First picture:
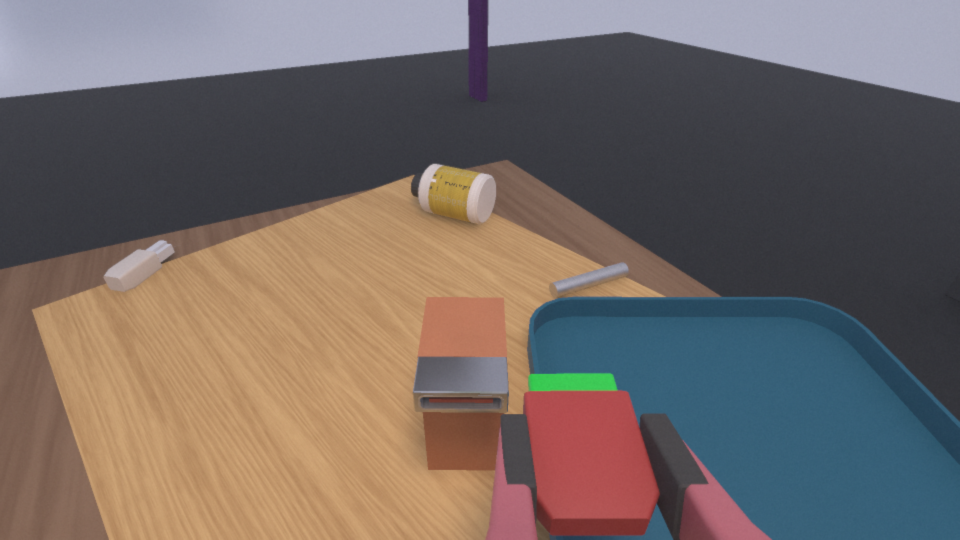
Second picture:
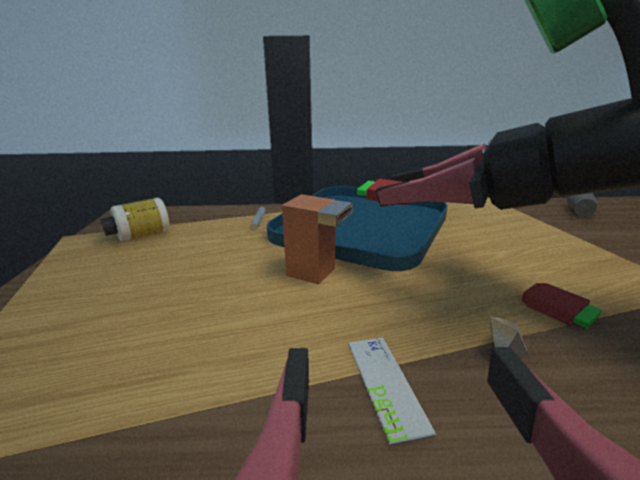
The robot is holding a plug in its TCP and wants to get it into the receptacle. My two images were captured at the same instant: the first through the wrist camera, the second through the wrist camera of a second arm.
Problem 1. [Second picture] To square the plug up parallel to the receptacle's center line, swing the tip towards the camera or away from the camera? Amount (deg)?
0°
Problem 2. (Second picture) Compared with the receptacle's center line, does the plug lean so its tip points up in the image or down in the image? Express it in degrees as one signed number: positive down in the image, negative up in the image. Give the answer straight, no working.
0
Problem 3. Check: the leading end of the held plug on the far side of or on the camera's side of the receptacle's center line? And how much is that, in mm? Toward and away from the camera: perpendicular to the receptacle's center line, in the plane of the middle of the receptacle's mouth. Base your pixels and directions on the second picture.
far side, 27.9 mm
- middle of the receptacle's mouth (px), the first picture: [460, 402]
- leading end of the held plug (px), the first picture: [570, 379]
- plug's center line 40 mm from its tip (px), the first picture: [593, 500]
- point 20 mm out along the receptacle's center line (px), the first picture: [458, 455]
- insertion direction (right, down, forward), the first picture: [0.01, -0.57, 0.82]
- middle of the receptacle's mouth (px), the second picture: [344, 214]
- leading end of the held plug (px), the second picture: [362, 187]
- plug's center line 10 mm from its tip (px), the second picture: [373, 189]
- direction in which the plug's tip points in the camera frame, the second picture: [-0.88, -0.19, 0.43]
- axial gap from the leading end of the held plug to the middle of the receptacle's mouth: 1.4 mm
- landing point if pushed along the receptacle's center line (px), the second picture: [361, 187]
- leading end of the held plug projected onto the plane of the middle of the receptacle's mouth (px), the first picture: [569, 375]
